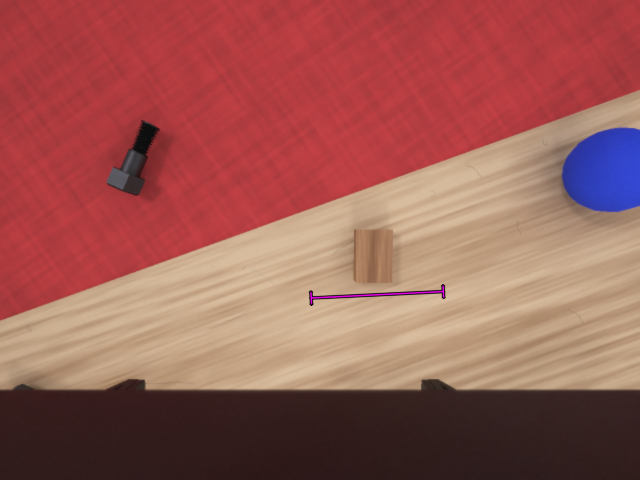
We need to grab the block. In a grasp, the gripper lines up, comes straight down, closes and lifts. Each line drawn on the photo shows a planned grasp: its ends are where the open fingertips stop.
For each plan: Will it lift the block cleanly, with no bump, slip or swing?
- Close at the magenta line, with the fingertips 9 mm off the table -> No
